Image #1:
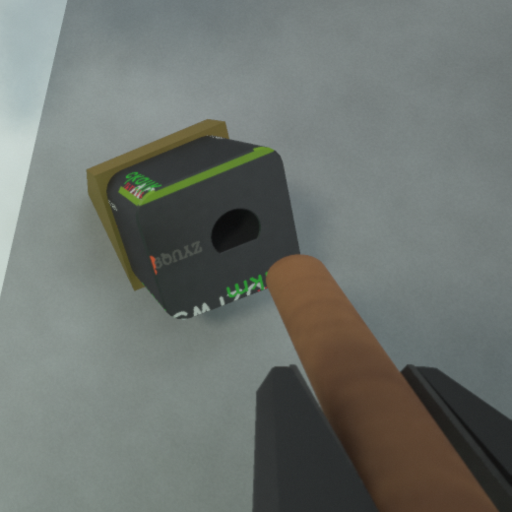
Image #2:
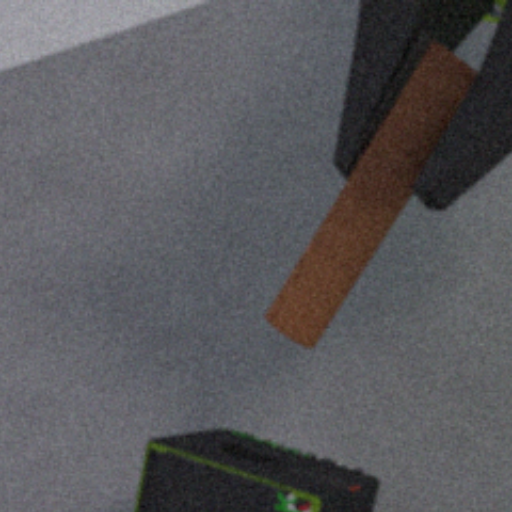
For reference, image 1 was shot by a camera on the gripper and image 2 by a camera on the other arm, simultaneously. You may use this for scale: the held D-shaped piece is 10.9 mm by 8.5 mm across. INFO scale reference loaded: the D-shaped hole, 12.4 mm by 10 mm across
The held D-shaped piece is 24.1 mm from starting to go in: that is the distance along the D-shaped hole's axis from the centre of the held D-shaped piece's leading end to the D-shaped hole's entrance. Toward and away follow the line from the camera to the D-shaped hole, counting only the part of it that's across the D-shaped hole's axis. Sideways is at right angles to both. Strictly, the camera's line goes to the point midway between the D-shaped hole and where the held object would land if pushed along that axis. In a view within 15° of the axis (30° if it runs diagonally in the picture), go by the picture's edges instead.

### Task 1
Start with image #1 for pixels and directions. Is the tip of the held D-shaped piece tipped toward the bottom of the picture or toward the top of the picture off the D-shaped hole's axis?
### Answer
up
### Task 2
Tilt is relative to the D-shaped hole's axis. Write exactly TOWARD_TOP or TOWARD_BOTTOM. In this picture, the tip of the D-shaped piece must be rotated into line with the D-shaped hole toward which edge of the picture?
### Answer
TOWARD_BOTTOM
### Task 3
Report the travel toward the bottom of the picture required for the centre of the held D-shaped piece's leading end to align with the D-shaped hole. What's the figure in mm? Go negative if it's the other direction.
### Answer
-2
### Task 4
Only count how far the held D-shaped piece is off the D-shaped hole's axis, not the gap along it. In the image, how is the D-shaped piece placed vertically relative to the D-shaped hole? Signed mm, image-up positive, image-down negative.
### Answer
-2 mm
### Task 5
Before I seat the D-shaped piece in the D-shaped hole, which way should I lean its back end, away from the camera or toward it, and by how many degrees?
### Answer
Away from the camera, by 13 degrees.
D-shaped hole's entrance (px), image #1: (235, 232)
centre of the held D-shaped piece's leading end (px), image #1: (296, 278)
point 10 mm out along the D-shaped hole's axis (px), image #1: (259, 246)
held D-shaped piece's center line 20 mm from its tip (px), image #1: (331, 340)
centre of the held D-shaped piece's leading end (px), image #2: (289, 331)
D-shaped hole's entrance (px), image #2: (252, 454)
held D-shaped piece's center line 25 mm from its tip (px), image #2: (363, 214)
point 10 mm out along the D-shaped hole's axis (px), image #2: (263, 403)
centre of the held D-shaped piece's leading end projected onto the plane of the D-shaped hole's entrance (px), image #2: (261, 455)
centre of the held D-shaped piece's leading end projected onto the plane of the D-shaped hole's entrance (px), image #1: (232, 239)
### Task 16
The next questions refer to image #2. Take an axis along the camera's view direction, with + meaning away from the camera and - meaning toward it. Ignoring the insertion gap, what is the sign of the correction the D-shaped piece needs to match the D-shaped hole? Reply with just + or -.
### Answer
-
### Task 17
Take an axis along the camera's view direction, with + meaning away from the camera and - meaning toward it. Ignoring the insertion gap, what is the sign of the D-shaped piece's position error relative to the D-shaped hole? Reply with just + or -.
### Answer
+
